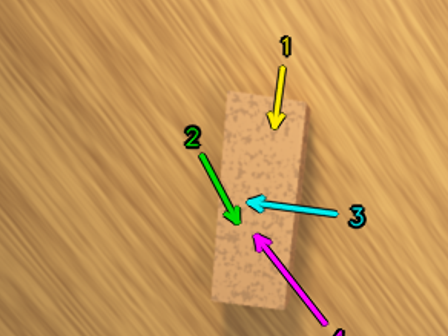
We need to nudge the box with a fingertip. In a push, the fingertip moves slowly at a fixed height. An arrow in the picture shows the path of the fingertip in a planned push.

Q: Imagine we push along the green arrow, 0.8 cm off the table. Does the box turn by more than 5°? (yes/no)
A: yes
